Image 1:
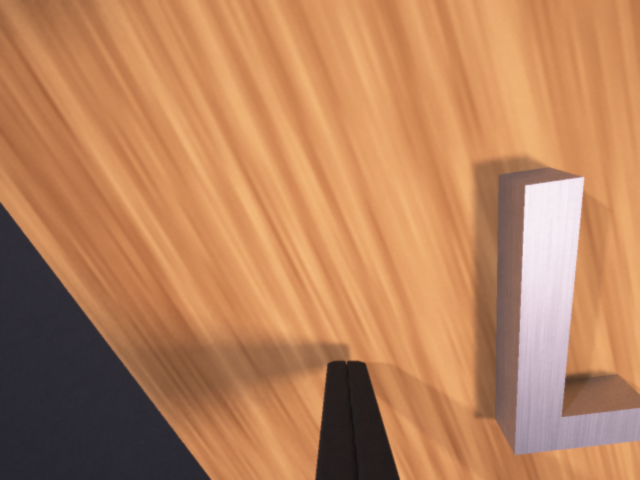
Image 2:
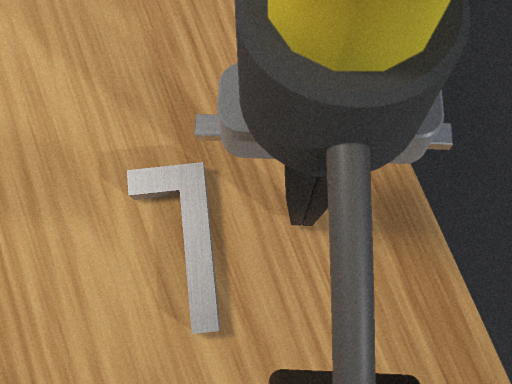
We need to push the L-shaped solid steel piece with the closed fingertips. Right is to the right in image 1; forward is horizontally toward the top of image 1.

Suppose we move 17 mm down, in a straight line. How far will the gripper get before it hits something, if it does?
About 7 mm

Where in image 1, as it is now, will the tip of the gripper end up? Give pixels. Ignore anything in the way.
(343, 338)

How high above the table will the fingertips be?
-10 mm
